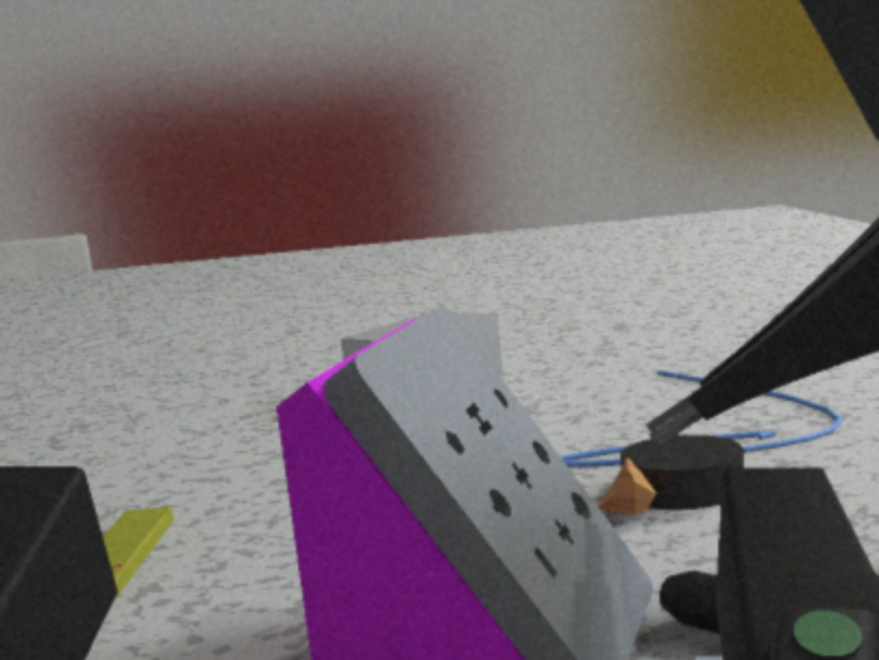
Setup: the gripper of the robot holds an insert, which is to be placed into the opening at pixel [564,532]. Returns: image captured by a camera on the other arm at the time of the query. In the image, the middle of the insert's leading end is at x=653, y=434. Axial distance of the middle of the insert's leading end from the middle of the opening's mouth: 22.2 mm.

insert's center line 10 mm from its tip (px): x=680, y=416
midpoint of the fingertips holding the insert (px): x=703, y=399
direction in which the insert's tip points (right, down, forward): [-0.73, 0.49, 0.47]
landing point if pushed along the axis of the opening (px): x=592, y=475

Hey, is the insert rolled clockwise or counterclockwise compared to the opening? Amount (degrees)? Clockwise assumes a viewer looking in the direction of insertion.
Can't tell exactly from this view: somewhere between 33° clockwise and 7° counterclockwise. A closer look or another angle would help.

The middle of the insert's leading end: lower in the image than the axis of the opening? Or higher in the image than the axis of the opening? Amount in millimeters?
higher, 9 mm

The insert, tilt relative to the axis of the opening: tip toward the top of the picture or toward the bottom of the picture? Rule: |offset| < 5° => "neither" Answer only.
neither

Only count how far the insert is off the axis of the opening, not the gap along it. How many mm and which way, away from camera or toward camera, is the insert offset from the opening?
43 mm away from the camera.

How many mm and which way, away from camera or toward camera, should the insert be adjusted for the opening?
43 mm toward the camera.

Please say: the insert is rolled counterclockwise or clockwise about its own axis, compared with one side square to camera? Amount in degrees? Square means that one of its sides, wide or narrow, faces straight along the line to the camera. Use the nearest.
Unclear from this view: probably between 17° clockwise and 23° counterclockwise. I'd look again from closer, or from another side.
